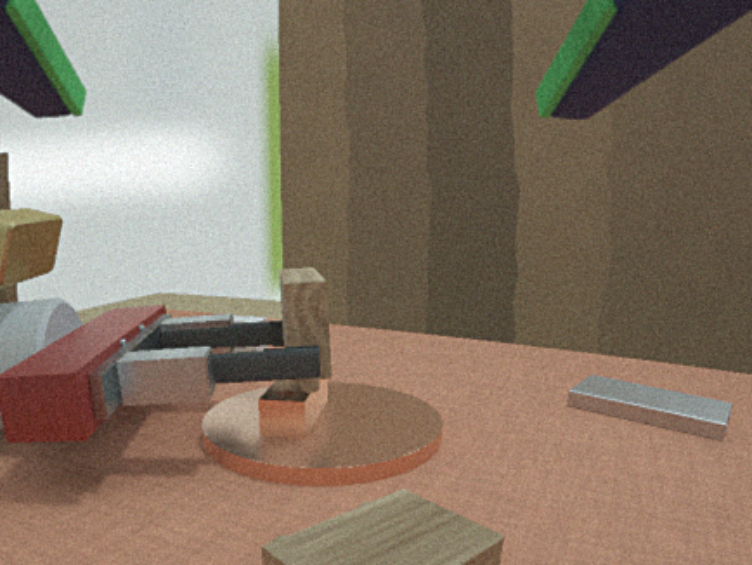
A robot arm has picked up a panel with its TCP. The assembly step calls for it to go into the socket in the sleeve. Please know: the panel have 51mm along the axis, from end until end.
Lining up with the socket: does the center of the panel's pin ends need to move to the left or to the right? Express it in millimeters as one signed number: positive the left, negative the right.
5.6

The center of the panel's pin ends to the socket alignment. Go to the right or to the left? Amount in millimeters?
5.6 mm left

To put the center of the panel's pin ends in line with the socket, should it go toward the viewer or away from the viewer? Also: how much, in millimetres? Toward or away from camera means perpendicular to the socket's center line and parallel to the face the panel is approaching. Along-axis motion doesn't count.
Can't tell exactly from this view: somewhere between 2.0 mm toward and 10.0 mm away. A closer look or another angle would help.

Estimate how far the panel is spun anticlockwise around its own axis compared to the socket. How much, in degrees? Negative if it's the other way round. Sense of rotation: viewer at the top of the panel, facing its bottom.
17

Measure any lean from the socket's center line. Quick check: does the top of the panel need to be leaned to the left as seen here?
No.

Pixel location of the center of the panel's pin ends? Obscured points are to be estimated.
(307,379)

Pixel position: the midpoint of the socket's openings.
(295,382)

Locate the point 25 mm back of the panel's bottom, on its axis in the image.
(303,328)

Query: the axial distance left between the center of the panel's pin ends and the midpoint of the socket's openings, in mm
1.7

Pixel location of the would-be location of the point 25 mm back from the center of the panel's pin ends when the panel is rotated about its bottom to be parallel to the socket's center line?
(306,328)

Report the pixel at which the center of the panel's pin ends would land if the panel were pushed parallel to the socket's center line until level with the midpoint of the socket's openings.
(307,383)
